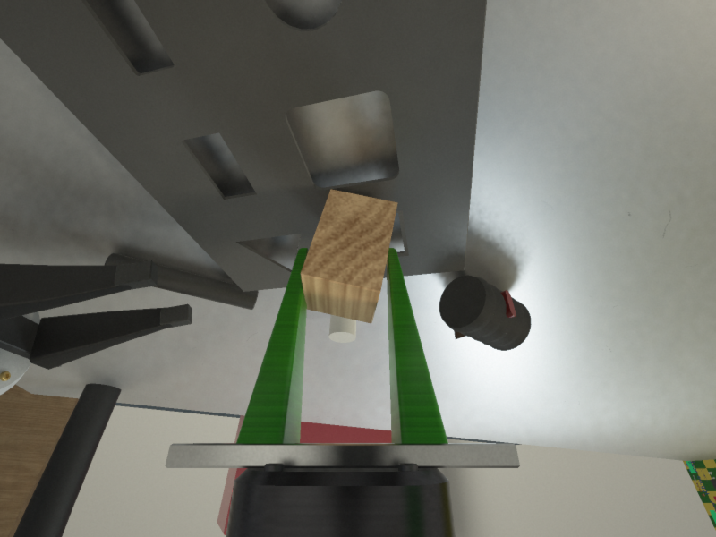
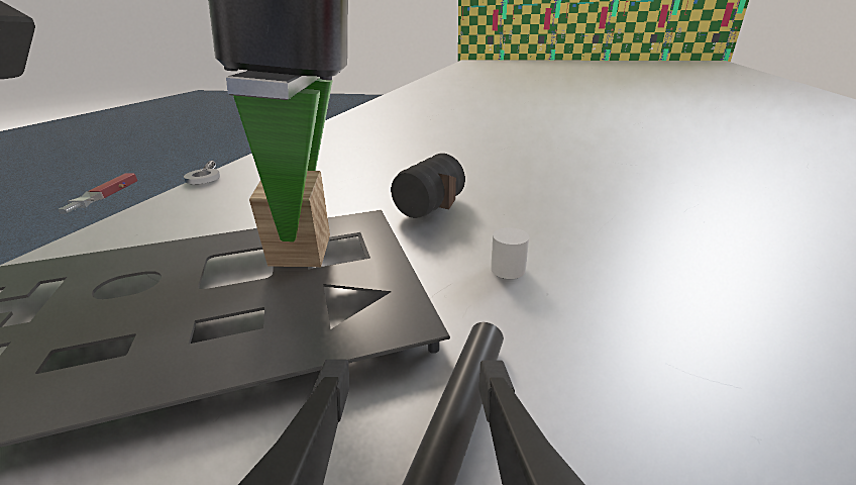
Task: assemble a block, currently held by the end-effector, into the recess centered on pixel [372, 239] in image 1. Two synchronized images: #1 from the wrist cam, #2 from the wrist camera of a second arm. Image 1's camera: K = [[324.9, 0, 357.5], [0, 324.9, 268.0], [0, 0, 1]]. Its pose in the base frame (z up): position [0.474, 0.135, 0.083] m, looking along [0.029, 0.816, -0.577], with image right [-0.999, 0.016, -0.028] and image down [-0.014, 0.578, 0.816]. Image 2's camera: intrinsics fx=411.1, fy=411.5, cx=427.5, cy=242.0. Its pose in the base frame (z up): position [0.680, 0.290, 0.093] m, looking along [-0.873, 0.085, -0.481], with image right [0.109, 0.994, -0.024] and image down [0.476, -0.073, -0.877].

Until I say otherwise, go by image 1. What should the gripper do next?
Swing the block's back end 10° right and 2° toward the camera, pivoting on its tip. Roll it 17° counterclockwise, as seen from its back end. Move the block 5.0 mm right and 18.6 mm away from the camera. Then slide it straight in.
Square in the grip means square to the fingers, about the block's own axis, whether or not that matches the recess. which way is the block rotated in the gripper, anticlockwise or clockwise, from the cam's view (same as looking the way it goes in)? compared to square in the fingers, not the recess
clockwise
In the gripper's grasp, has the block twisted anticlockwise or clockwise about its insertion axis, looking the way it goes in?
Clockwise
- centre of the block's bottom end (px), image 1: [361, 217]
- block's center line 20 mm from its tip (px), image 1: [351, 254]
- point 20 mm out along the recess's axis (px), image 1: [371, 272]
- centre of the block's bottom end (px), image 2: [300, 250]
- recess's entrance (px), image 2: [336, 249]
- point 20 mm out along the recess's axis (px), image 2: [331, 217]
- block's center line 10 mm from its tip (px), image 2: [297, 236]
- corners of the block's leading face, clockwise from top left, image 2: [282, 235], [329, 235], [320, 267], [269, 266]
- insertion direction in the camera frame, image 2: [0.02, 0.88, 0.48]
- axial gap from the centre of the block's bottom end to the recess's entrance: 3.7 mm
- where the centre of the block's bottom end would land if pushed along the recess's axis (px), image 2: [301, 256]
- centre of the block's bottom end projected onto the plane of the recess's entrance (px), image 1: [361, 211]
